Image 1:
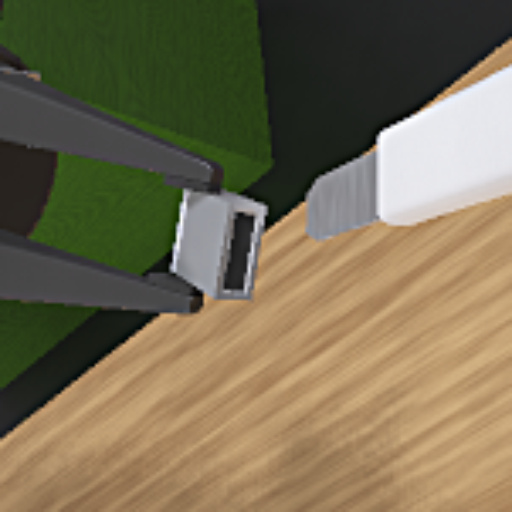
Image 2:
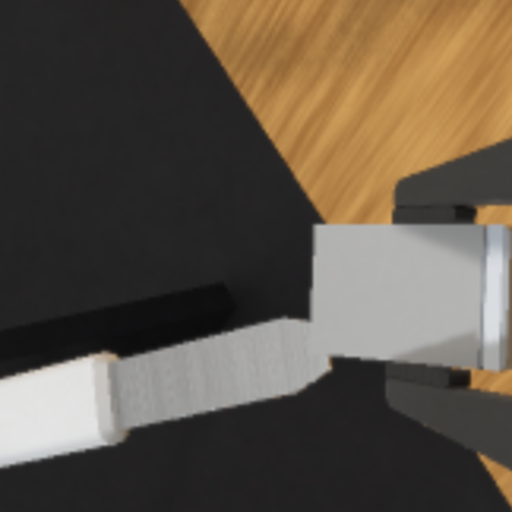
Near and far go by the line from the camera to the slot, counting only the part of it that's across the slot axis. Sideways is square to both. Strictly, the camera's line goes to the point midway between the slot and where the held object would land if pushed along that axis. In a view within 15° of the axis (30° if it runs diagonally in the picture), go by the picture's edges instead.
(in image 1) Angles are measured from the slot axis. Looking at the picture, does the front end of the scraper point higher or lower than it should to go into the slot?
lower
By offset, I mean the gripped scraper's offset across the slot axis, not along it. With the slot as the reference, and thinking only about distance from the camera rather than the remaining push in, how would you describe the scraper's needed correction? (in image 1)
Closer to the camera
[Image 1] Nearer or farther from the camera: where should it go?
nearer
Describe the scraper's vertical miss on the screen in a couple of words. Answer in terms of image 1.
Too far up
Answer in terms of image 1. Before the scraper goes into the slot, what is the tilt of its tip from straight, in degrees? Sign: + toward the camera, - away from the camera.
-9°
